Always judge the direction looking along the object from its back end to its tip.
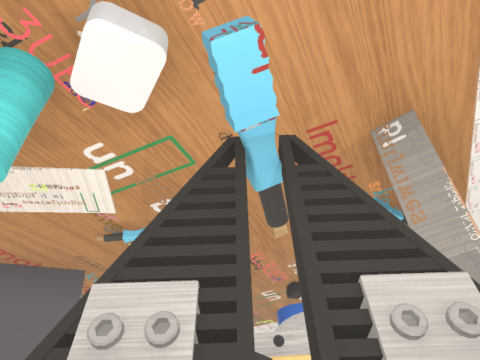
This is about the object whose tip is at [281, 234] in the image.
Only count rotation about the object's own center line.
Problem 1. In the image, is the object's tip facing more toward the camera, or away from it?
away
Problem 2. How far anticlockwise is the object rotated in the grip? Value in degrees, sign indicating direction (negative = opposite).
18
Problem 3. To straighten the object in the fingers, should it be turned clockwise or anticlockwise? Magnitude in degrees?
18° clockwise
